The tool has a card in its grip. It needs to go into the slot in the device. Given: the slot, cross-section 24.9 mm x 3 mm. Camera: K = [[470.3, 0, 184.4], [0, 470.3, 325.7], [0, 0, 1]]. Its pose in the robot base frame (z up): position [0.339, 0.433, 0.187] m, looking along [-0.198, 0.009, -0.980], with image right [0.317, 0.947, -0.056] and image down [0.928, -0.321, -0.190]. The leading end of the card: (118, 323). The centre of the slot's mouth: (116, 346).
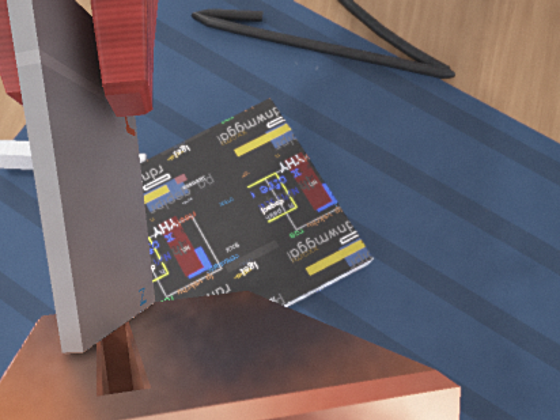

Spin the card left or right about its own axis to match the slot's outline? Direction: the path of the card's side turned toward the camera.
Right

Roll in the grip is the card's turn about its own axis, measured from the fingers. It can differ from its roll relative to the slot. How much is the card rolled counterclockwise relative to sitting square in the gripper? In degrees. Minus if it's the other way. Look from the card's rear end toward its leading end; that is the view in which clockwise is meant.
-14

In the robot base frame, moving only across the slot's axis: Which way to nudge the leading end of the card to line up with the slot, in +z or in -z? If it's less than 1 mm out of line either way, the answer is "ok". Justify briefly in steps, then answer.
Move right ≈ -0.5 mm, along [0.17, 0.97, -0.17]
Move away from the camera ≈ -9.8 mm, along [-0.43, -0.08, -0.90]
z: -0.5 × -0.17 + -9.8 × -0.9 = 8.9 mm
=> +z

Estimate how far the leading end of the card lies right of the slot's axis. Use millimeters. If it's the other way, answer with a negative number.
0.5

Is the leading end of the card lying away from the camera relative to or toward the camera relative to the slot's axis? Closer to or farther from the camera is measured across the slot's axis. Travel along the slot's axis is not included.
Away

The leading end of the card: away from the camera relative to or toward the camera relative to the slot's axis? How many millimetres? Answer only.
Away, 9.8 mm

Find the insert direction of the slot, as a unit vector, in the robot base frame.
[0.89, -0.22, -0.41]

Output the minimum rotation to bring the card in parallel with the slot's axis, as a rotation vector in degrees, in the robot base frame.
[0, 0, 0]

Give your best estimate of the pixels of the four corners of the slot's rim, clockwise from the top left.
(99, 322), (124, 319), (144, 387), (101, 393)

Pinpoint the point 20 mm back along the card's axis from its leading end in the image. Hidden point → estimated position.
(95, 139)

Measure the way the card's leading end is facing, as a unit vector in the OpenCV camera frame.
[0.09, 0.97, 0.22]

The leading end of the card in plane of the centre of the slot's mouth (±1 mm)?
Yes

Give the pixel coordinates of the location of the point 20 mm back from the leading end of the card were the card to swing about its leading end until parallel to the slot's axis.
(95, 139)

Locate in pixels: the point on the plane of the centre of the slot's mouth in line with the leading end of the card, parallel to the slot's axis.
(118, 324)
